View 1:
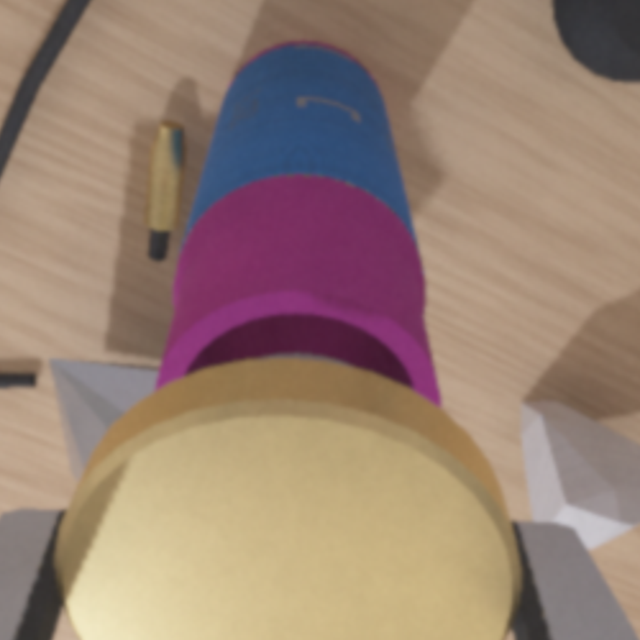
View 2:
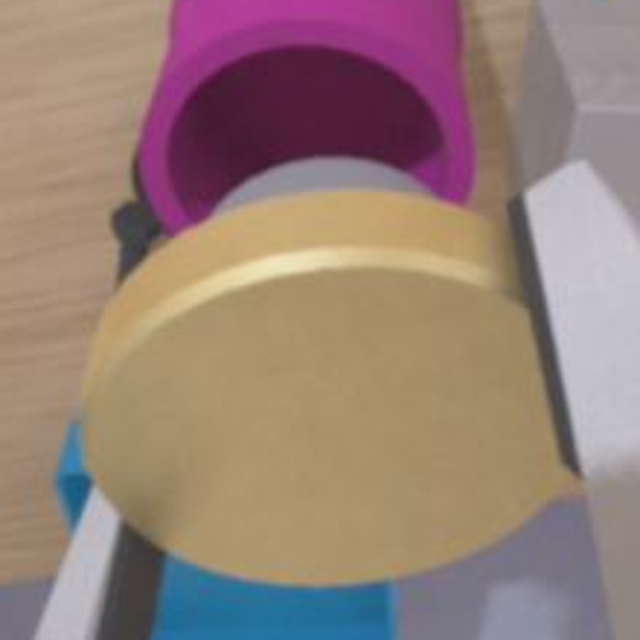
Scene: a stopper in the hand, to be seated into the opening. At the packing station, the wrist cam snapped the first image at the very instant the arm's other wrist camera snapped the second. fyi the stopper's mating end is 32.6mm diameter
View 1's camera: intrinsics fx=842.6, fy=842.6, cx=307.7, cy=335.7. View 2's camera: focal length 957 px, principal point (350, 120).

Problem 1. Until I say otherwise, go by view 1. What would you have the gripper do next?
Swing the stopper's tail end 2° to the right and 4° further from the camera, pivoting on its leading end. Move the stopper 4.2 mm further from the camera. Then guide it straight in.
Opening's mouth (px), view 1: (297, 415)
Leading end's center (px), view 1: (297, 453)
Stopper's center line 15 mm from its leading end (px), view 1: (290, 538)
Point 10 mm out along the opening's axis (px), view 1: (296, 464)
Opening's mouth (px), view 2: (307, 168)
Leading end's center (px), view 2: (328, 262)
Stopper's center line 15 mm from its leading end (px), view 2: (337, 370)
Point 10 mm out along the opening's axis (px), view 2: (303, 222)
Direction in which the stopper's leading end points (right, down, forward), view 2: [-0.07, -0.57, 0.82]
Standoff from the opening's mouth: 12.7 mm
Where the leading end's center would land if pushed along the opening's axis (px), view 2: (330, 190)
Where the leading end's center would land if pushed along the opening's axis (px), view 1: (299, 391)
